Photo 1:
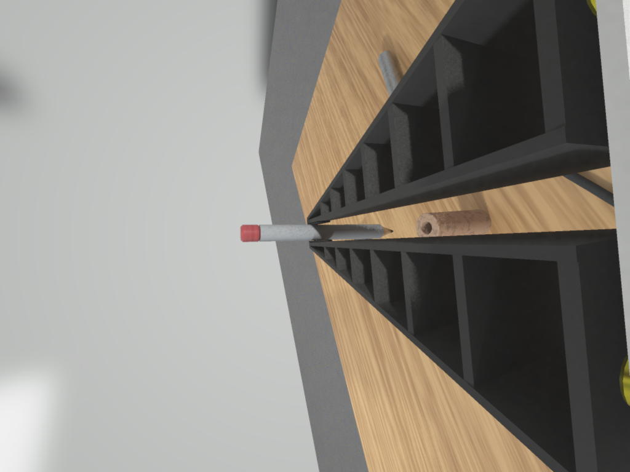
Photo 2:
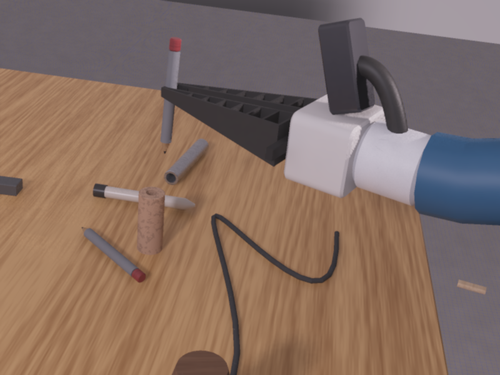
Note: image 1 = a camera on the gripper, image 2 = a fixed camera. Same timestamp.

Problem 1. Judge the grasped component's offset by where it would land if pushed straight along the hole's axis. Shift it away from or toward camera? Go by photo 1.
Away

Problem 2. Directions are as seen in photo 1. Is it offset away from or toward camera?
Toward

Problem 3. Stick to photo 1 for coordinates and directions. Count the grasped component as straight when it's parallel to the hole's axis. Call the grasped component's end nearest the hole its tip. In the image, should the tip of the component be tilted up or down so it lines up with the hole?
up
